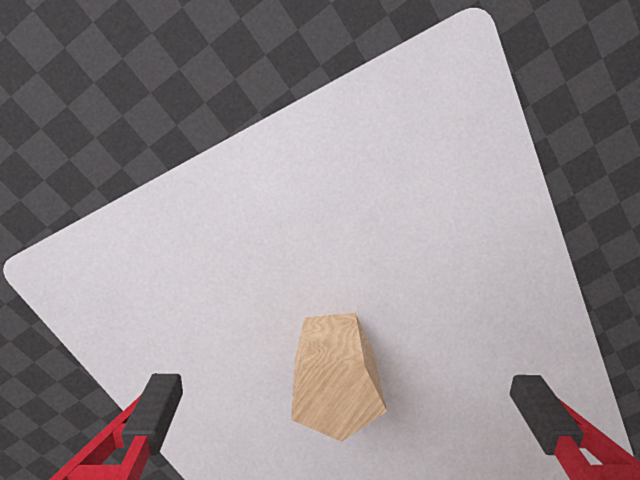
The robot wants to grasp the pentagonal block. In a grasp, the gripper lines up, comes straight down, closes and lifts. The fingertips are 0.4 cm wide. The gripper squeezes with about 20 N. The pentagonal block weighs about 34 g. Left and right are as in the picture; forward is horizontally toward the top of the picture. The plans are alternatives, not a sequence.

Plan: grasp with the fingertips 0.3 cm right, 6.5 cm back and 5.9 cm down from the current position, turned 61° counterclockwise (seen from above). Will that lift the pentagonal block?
No.

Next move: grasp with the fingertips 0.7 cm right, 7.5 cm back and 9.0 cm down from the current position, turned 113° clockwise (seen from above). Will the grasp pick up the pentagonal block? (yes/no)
yes

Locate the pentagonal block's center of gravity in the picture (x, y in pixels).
(335, 371)

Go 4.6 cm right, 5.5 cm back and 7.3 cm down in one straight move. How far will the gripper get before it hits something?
About 8.9 cm

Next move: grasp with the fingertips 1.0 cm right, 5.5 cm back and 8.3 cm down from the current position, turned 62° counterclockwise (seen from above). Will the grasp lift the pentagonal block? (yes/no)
yes

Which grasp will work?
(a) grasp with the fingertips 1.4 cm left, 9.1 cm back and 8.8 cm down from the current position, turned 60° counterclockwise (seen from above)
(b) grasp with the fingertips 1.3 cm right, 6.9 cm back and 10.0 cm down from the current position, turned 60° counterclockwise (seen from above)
(b)

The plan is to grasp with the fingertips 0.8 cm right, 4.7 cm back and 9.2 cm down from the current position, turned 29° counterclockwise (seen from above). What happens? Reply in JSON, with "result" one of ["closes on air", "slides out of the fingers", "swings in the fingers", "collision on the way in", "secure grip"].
{"result": "slides out of the fingers"}

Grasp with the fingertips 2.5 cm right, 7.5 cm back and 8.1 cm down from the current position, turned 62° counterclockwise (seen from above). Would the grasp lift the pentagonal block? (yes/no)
no

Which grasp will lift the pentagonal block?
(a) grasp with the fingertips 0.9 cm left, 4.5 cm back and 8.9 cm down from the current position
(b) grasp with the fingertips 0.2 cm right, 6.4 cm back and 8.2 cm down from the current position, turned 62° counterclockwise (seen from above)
(b)

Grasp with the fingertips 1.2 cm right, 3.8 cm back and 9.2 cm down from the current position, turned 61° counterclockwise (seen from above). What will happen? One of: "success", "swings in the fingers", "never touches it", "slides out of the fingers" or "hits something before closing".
hits something before closing

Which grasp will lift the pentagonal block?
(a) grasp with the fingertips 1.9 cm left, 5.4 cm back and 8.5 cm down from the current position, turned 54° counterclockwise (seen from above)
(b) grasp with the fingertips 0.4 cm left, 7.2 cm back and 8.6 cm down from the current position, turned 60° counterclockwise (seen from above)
(b)
